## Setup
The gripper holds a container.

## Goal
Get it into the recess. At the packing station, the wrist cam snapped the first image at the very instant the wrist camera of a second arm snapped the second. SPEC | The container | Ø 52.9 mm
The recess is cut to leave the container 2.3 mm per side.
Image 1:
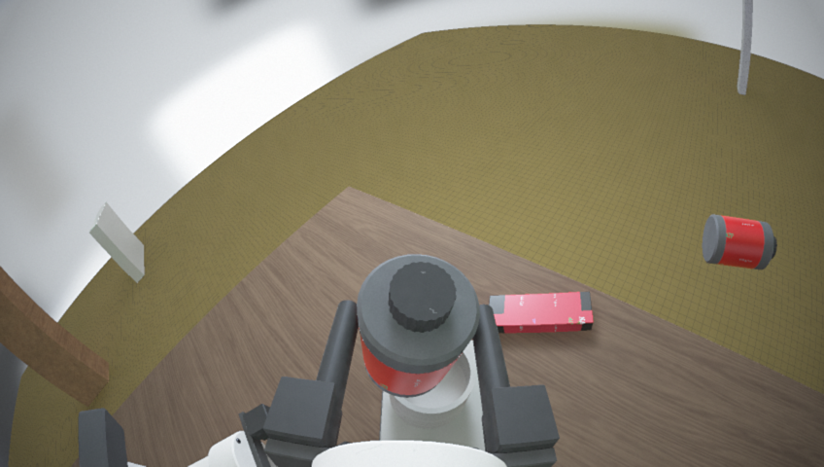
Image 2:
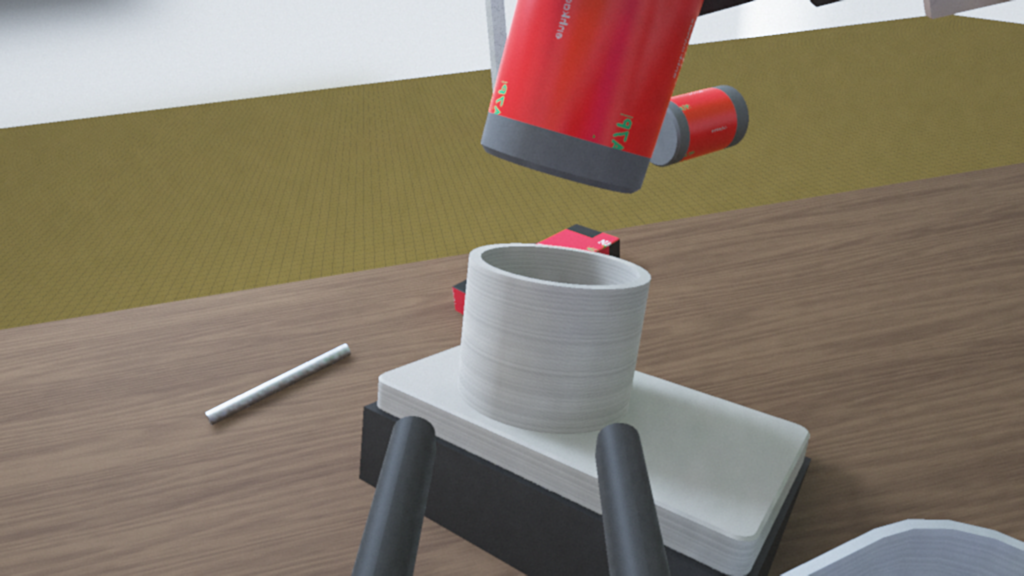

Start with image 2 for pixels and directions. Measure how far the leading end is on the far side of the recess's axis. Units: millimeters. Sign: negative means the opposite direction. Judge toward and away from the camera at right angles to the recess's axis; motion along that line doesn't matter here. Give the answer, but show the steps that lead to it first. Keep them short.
Image 2: leading end at (558, 171), recess at (559, 263)
Image 1: leading end at (406, 357), recess at (431, 370)
Let g be the gap along the axis, d the offset away from image 2's camera, and s the offset to the right in image 2
s ≈ -4.3 mm
In image 2 it looks 29.3 mm out along the axis: 0.98 g + 0.21 d = 29.3
In image 1 it looks -16.9 mm across the axis (right is positive): 0.79 d + 0.61 s = -16.9
Solving: g = 33.8 mm, d = -18.1 mm
So: -18.1
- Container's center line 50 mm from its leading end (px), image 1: (413, 328)
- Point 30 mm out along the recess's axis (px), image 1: (433, 353)
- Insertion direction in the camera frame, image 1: [-0.01, 0.72, 0.69]
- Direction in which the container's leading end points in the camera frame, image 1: [-0.09, 0.62, 0.78]
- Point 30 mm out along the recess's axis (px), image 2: (570, 180)
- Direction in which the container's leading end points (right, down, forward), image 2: [-0.27, 0.93, 0.26]
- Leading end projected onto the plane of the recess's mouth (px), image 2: (545, 273)
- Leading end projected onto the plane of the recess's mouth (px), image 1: (406, 376)
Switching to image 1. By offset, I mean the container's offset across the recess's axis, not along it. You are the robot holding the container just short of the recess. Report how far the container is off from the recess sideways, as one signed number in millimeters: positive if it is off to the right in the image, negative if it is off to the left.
-17.5 mm
